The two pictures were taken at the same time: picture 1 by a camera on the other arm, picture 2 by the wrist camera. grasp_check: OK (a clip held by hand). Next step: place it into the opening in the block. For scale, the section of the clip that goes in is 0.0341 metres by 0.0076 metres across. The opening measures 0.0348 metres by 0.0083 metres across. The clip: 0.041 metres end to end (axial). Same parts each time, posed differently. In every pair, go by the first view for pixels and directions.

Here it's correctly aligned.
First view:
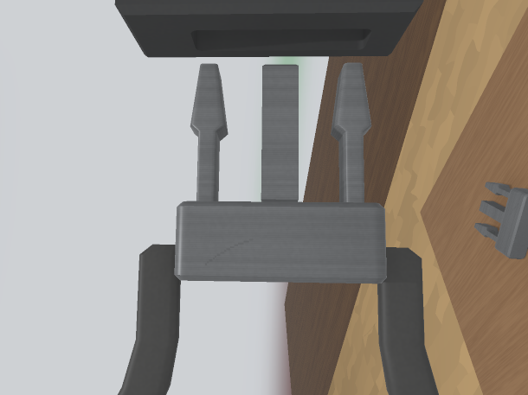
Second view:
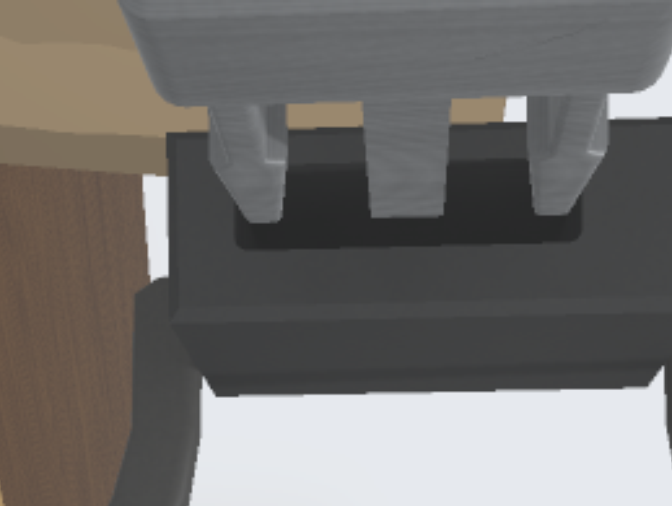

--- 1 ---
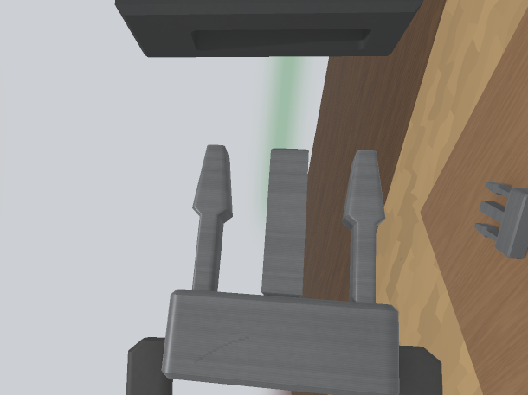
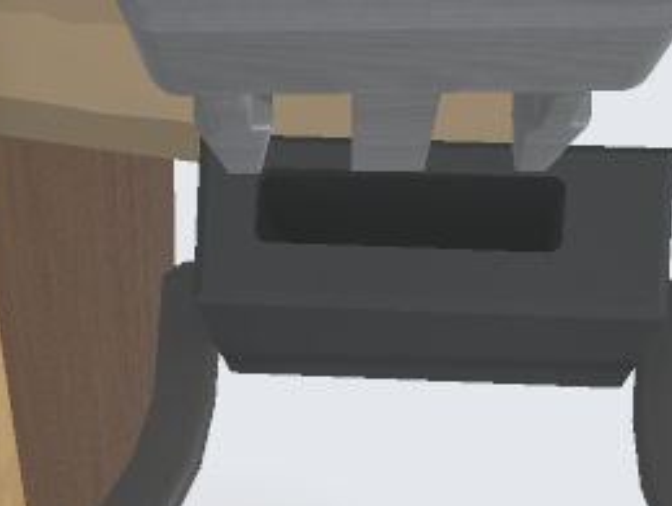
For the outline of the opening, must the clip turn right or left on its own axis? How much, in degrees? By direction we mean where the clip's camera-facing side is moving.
3.5° right
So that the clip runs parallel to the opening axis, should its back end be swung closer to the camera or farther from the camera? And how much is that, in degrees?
7.5° farther
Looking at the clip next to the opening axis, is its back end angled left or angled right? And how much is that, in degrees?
3.0° left
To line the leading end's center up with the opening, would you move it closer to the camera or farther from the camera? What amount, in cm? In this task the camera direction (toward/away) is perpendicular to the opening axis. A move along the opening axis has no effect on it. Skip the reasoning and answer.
0.14 cm farther
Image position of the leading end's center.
[289, 155]
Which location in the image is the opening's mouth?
[280, 40]
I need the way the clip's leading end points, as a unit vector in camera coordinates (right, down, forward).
[0.08, -0.97, 0.24]

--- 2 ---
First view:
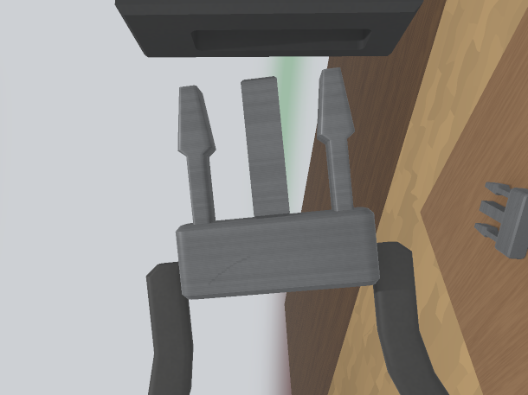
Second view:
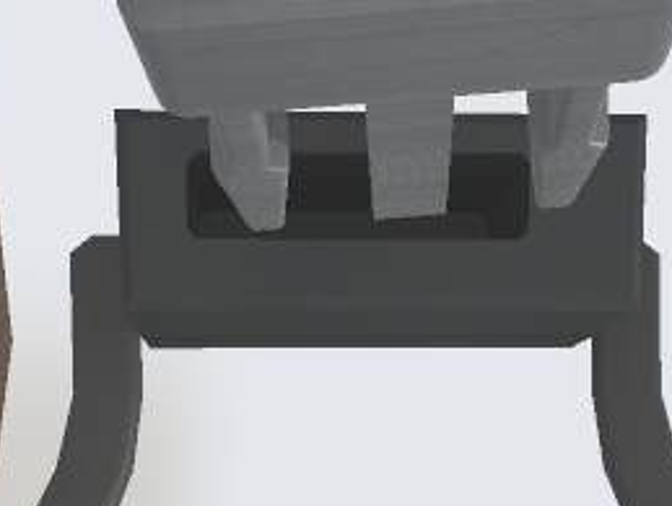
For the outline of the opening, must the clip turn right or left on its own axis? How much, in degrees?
2.8° right
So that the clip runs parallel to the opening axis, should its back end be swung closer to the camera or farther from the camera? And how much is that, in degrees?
8.4° closer
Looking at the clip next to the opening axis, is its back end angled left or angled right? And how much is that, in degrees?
6.1° right
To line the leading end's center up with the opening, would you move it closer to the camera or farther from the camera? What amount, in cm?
0.03 cm farther
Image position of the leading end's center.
[259, 82]
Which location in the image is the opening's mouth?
[280, 40]
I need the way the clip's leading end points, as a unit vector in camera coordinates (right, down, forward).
[-0.10, -0.99, -0.02]

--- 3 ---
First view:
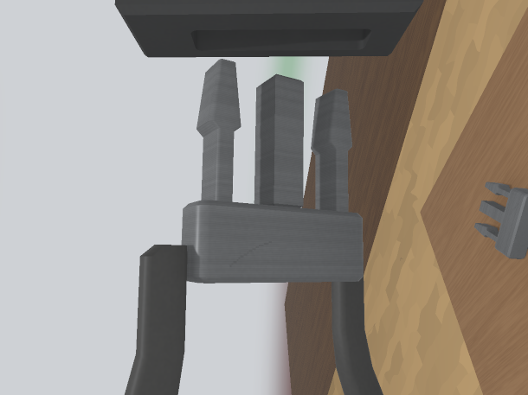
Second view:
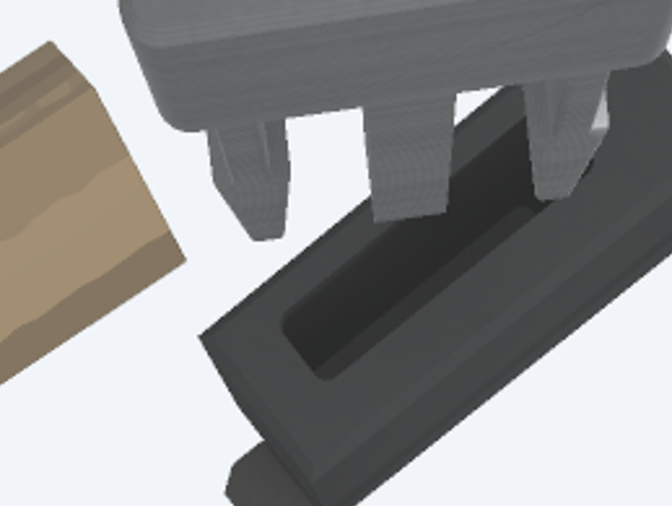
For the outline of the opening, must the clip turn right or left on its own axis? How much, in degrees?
30.8° left
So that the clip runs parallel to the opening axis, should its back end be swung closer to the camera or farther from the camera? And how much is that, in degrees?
0.0°
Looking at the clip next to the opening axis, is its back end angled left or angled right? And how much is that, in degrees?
0.3° left
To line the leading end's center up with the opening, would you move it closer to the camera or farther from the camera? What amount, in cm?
0.47 cm closer
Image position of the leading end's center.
[279, 82]
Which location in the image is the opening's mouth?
[280, 40]
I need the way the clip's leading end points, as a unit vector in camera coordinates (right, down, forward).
[0.02, -0.99, 0.12]
